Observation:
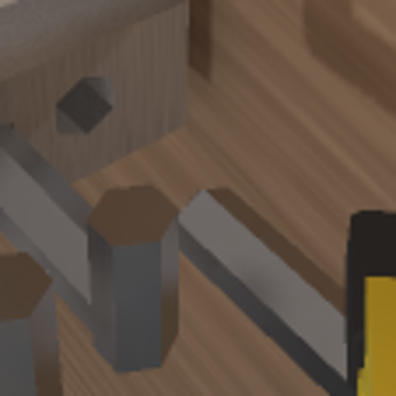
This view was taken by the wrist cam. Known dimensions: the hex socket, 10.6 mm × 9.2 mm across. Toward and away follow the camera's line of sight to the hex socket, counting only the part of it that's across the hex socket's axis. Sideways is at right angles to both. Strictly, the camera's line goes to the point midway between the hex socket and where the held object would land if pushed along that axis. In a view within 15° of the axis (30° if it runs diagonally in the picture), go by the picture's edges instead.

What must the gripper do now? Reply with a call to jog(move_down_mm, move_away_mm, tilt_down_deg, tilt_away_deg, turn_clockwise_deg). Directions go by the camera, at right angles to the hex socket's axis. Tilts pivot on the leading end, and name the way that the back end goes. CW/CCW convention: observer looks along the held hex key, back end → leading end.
jog(-0.3, 0.1, 0, 0, 0)
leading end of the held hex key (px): [199, 214]
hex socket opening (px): [85, 106]
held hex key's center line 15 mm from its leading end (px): [276, 285]
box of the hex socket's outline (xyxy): [55, 76, 113, 134]
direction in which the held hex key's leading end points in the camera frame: [-0.70, -0.45, 0.55]
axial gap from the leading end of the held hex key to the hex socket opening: 26.3 mm
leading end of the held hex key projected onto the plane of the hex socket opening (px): [83, 107]
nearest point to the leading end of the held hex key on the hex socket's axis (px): [201, 212]
